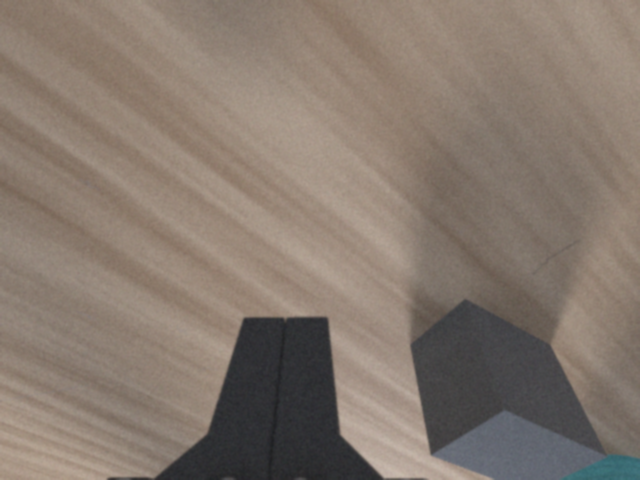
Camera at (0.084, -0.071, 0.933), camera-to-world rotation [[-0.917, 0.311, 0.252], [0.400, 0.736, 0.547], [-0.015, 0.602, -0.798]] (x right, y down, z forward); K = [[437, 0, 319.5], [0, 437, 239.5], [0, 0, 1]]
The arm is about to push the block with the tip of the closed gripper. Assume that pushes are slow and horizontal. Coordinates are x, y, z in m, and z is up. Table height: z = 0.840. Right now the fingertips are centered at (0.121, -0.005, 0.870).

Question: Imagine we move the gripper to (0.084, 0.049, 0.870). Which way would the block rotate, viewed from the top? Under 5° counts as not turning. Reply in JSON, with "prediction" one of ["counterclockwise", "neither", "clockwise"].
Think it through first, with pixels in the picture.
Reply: The push goes from (287, 337) to (500, 428).
In the picture, it goes mostly right.
The center of mass is at (497, 394). Projected to the push's height, it's at (510, 433).
The push's line passes through the center of mass.
Pushing right, through the center of mass, slides it with almost no turn.
Answer: {"prediction": "neither"}

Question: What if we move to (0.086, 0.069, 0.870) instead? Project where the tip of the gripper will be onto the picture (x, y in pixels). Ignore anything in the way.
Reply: (508, 464)

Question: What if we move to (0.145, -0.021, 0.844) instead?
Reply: (185, 246)

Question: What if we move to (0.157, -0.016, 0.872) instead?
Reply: (119, 359)

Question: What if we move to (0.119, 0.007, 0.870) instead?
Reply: (316, 369)
